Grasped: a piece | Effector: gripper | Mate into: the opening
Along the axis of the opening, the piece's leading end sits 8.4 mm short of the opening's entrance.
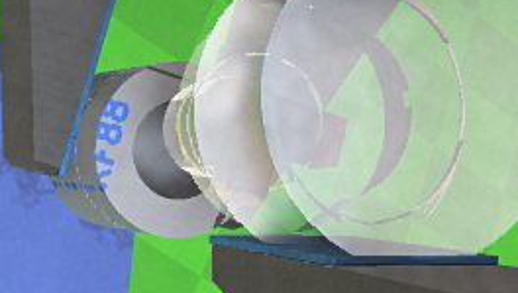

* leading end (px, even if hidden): (204, 129)
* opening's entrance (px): (179, 150)
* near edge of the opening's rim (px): (132, 150)
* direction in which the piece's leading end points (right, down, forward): [-0.29, 0.00, 0.96]
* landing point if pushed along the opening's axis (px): (178, 130)
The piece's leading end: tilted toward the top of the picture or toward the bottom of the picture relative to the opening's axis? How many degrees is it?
3° down
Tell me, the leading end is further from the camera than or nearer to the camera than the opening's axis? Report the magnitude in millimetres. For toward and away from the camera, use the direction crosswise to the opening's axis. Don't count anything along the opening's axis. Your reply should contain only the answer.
0 mm
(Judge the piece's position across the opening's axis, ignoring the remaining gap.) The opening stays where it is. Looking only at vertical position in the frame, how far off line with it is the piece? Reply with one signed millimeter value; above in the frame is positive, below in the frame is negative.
+3 mm
